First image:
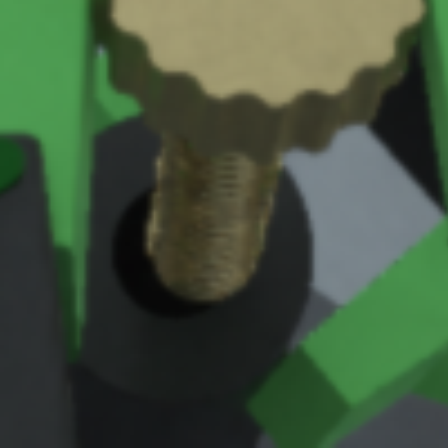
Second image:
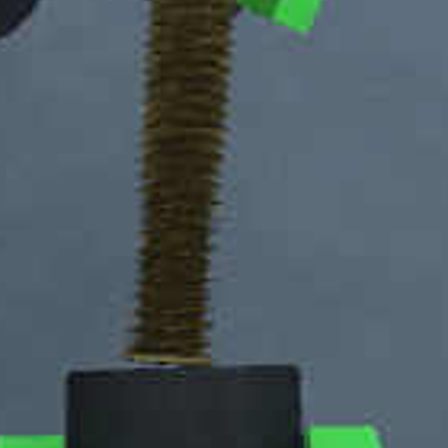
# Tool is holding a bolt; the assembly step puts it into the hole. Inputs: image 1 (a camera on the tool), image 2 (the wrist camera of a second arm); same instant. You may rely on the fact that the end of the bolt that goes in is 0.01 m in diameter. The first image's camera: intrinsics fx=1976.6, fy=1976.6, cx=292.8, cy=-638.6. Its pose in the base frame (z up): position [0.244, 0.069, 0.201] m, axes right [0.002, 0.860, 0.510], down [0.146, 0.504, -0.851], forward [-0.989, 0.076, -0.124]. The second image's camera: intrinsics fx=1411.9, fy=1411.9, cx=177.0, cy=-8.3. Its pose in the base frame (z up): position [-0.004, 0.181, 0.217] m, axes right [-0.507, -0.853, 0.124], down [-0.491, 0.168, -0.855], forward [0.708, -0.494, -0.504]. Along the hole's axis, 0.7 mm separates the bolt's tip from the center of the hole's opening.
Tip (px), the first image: (204, 245)
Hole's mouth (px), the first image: (175, 249)
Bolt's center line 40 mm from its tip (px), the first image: (246, 29)
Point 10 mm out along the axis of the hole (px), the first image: (183, 217)
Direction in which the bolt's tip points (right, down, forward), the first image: [-0.11, 0.71, 0.69]
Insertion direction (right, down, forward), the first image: [-0.11, 0.62, 0.78]
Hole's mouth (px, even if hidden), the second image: (182, 369)
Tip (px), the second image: (168, 362)
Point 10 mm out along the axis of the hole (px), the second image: (179, 273)
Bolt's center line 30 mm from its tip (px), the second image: (187, 79)
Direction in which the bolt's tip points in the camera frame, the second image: [-0.07, 0.98, -0.19]
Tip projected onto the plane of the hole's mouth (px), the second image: (168, 369)
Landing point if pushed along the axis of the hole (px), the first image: (203, 248)

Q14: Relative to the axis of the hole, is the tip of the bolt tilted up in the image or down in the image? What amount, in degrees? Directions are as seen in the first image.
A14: Down, 7 degrees

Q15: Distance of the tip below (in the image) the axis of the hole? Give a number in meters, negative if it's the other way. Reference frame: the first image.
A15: -0.0002

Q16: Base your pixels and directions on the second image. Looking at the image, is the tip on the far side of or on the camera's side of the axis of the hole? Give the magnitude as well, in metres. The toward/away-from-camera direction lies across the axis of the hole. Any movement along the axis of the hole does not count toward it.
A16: Camera's side, 0.0019 m
